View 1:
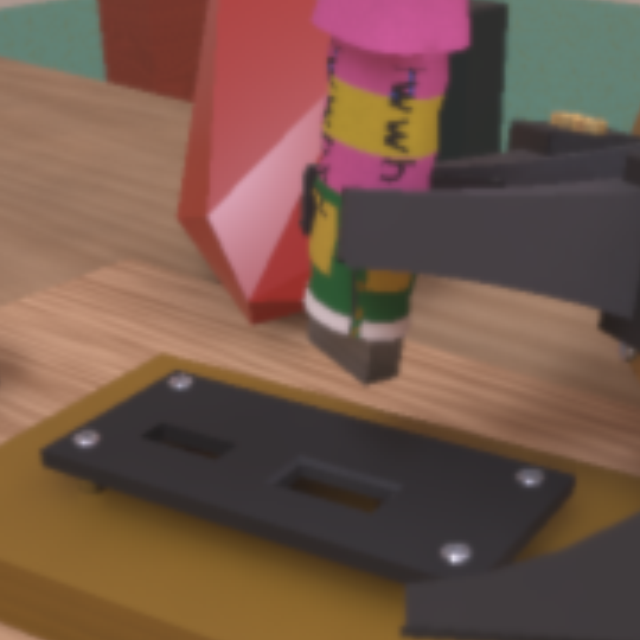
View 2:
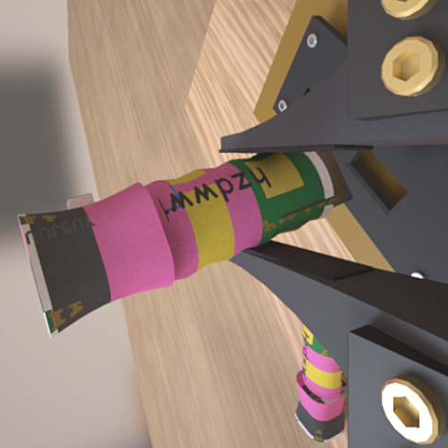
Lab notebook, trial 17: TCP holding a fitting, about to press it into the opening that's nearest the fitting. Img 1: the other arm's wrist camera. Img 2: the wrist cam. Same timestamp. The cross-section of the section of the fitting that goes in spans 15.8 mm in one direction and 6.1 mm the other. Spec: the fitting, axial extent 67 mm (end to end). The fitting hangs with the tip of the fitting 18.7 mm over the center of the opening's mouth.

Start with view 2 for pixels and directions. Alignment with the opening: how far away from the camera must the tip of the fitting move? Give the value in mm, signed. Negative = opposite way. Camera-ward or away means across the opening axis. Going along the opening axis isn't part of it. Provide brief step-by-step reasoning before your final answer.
View 2: tip at (330, 171), opening at (374, 176)
View 1: tip at (351, 359), opening at (334, 483)
Let g be the gap along the axis, d the offset away from view 2's camera, and s the offset downward in view 2
s ≈ -3.4 mm
In view 2 it looks 9.0 mm out along the axis: 0.68 g + 0.74 d + 0.02 s = 9.0
In view 1 it looks 18.8 mm out along the axis: 0.87 g - 0.21 d - 0.45 s = 18.8
Solving: g = 18.7 mm, d = -4.9 mm
Answer: 4.9
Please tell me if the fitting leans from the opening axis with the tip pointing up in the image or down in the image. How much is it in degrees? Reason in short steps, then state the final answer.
Tip at (330, 171)
50 mm back along its center line: (137, 239)
If it were straight, that would be at (126, 210)
The difference has a component of 30.7 px down in the image
At about 5.51 px/mm, that's 30.7 / 5.51 = 5.6 mm
Its back end leans asin(5.6 / 50) = 6° that way, so its tip points up in the image
Answer: up, 6°
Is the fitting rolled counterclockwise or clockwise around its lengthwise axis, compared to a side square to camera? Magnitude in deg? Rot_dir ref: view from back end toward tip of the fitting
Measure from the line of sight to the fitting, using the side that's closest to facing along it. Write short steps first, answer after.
Across its tip, its midline runs from (317, 143) to (344, 200)
Square to the camera, that would run from (319, 142) to (342, 201)
So it's rolled about 4° counterclockwise
Answer: counterclockwise, 4°
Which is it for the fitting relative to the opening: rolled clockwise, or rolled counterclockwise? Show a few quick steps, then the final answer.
Across its tip, its midline runs from (317, 143) to (344, 200)
Matched to the opening, that would run from (311, 150) to (352, 194)
So it's rolled about 24° clockwise
Answer: clockwise
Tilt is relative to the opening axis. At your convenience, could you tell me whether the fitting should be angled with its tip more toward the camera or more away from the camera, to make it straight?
Toward
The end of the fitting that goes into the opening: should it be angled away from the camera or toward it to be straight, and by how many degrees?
Toward the camera, 4°
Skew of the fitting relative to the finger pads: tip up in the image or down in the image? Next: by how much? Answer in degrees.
up, 13°
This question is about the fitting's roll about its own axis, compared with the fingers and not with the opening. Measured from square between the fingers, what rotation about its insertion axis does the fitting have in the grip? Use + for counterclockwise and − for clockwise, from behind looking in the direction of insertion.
21°
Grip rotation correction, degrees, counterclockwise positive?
-21°
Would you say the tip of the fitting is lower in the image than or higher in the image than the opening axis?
higher
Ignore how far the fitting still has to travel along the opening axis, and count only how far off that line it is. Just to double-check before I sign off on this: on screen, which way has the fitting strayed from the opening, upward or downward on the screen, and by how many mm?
Upward, 3.4 mm
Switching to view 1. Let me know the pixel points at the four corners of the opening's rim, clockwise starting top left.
(272, 480), (300, 459), (397, 486), (370, 509)
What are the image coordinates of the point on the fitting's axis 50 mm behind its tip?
(392, 15)
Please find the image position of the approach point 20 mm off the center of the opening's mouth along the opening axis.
(332, 366)
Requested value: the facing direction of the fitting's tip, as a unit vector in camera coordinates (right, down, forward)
[-0.11, 0.79, 0.60]
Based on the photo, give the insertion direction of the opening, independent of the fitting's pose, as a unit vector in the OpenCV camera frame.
[0.01, 0.83, 0.55]
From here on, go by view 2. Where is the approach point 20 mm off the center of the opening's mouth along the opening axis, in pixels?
(316, 188)
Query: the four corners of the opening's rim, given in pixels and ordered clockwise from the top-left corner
(361, 143), (405, 192), (387, 211), (347, 163)
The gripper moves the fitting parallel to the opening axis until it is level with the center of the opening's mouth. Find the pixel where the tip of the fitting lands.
(385, 161)
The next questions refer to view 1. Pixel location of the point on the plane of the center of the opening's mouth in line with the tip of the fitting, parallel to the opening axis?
(352, 467)
